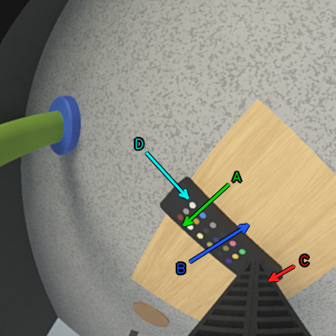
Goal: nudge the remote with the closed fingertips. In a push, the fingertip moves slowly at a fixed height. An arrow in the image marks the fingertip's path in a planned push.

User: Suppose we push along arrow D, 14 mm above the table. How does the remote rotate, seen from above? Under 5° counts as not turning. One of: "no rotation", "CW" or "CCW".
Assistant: no rotation
